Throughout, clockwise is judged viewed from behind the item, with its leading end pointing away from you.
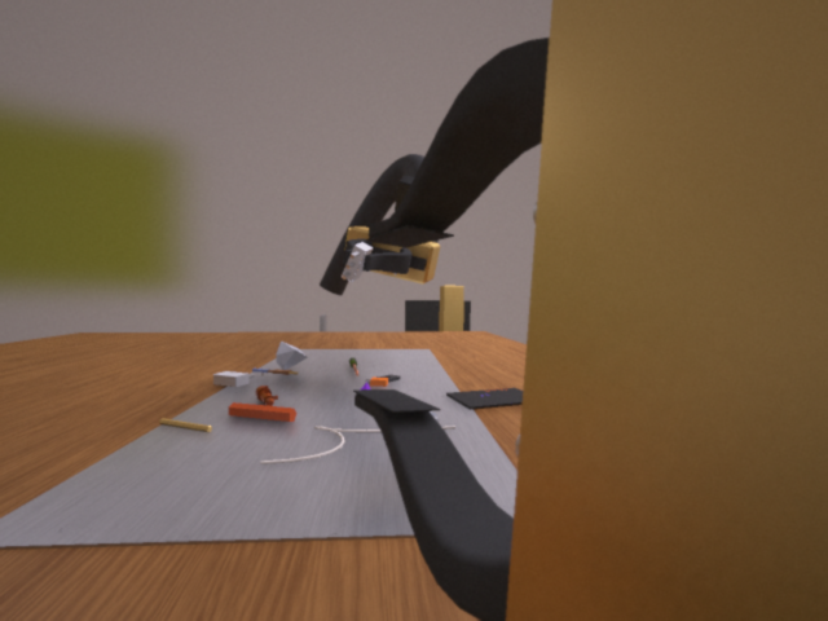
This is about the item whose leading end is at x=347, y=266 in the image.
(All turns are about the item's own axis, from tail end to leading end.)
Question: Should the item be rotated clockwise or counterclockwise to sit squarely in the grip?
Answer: clockwise
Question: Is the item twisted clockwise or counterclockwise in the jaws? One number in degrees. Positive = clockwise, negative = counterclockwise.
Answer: -17
